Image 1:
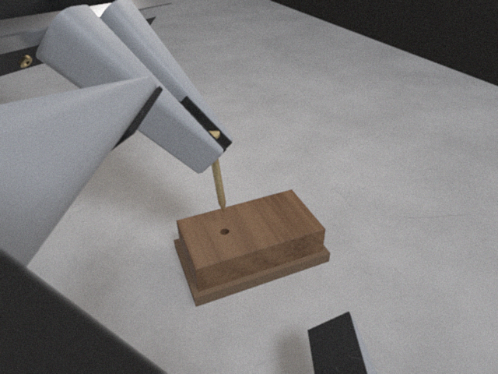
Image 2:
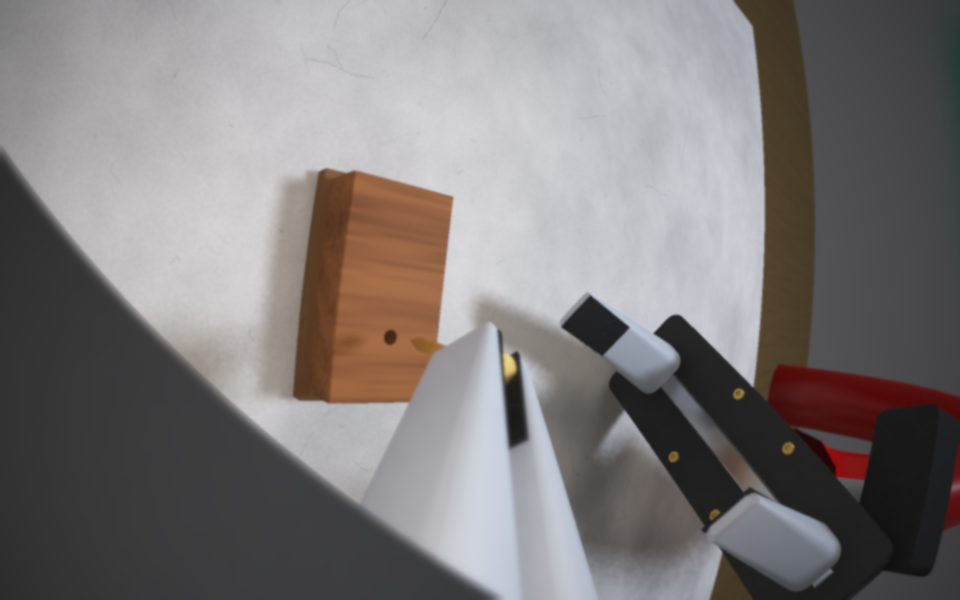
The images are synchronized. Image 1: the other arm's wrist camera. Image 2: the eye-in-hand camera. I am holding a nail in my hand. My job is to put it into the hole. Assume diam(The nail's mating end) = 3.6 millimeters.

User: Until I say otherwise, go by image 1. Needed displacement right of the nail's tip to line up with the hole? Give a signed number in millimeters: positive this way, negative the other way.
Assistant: -0.4
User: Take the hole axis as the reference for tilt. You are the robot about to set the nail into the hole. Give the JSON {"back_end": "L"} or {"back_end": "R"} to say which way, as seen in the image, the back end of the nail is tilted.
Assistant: {"back_end": "L"}
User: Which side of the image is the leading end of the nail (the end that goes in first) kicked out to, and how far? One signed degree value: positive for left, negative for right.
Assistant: -4.5°
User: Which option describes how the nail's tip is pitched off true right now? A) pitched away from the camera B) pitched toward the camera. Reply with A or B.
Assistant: B
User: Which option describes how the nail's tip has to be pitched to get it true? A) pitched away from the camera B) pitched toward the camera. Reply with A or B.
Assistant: A
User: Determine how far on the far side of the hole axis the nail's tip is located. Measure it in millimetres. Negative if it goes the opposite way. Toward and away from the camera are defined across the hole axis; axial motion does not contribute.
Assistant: 0.5
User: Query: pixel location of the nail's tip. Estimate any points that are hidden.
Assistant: x=223, y=212
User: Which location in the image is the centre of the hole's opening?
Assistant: x=224, y=231
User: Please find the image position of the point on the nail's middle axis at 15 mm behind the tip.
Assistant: x=218, y=184
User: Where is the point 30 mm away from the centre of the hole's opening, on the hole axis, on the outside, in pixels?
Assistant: x=220, y=179
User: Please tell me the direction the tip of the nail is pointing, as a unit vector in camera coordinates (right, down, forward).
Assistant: [0.11, 0.84, 0.54]
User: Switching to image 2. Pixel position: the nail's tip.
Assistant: x=411, y=340
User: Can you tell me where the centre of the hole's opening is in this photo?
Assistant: x=390, y=337
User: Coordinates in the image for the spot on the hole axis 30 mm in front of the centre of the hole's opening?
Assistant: x=454, y=351
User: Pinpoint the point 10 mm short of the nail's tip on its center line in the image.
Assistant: x=429, y=347
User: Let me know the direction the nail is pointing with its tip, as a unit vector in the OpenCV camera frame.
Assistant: [-0.58, -0.10, 0.81]
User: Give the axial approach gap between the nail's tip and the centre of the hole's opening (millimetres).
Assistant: 11.5
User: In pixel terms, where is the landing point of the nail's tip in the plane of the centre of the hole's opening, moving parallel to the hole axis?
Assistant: x=389, y=335
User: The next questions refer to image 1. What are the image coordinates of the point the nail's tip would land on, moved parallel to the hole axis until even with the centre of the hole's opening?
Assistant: x=225, y=230
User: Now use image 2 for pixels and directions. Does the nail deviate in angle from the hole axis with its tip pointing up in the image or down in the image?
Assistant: up
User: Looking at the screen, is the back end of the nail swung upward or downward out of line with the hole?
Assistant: downward
